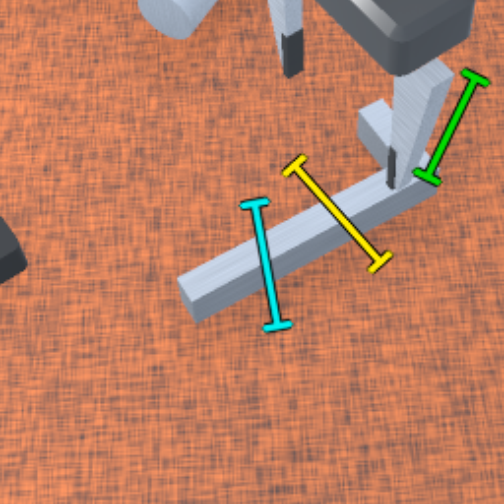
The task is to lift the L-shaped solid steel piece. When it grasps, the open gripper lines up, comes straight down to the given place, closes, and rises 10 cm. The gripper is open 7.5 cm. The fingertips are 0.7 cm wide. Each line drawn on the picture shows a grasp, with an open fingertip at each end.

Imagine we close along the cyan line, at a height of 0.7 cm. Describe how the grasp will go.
It swings in the fingers, since they grip too far from its center of mass.
